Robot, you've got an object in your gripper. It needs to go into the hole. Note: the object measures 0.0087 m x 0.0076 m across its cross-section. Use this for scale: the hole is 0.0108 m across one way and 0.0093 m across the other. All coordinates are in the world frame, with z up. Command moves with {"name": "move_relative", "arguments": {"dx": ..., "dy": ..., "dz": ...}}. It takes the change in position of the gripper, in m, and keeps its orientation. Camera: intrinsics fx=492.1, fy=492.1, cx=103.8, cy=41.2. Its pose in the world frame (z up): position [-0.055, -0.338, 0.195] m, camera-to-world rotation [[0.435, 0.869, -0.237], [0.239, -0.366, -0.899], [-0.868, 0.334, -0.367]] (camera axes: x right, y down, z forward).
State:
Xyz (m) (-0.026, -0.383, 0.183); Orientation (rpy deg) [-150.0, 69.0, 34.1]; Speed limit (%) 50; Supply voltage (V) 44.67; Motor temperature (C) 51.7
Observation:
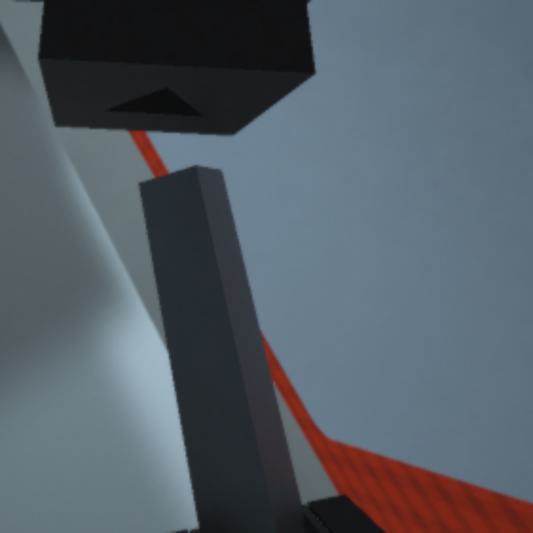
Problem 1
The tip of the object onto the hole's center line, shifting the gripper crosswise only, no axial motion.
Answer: {"name": "move_relative", "arguments": {"dx": -0.002, "dy": 0.001, "dz": 0.003}}
